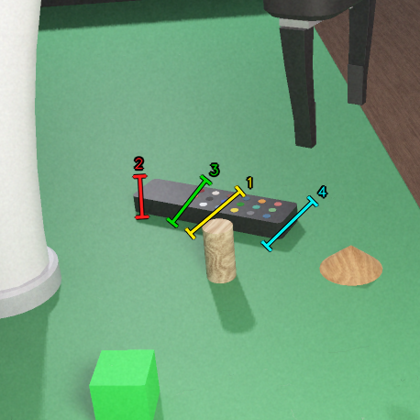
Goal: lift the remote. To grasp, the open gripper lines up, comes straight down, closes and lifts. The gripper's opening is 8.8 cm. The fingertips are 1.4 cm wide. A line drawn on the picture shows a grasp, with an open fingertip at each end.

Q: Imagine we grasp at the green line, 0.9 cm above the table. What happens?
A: It's held firmly, and lifts cleanly.
